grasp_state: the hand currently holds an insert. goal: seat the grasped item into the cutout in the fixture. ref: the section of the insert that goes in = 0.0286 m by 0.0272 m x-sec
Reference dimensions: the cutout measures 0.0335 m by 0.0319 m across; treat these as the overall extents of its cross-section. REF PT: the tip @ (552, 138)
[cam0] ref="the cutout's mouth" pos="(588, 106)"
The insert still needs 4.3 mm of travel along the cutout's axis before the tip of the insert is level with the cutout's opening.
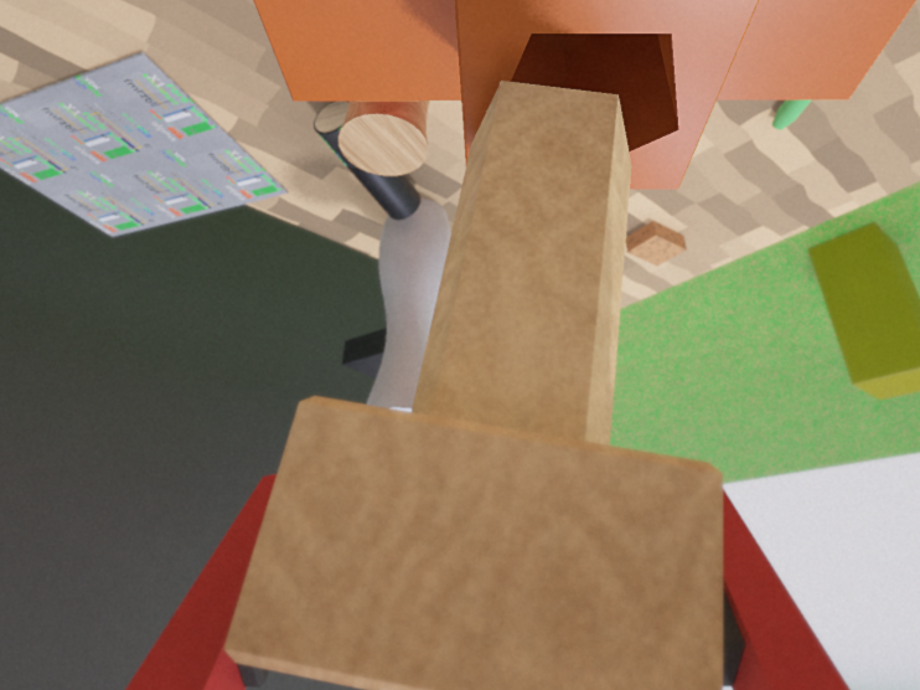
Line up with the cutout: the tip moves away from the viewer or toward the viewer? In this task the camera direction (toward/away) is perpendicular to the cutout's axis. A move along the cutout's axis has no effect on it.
Toward

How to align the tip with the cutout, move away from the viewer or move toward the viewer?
Toward

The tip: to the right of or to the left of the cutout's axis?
Left

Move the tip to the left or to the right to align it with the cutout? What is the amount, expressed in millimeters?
Right, 6 mm

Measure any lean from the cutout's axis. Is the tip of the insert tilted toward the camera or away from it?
toward

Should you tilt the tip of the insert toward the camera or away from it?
away

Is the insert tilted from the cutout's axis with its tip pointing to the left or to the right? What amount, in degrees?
Right, 10 degrees

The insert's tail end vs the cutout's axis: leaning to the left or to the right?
Left

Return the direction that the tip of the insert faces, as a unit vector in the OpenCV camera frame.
[0.16, -0.90, 0.41]

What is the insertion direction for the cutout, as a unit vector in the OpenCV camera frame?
[0.00, -0.86, 0.51]

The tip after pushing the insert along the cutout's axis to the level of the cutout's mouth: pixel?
(551, 120)
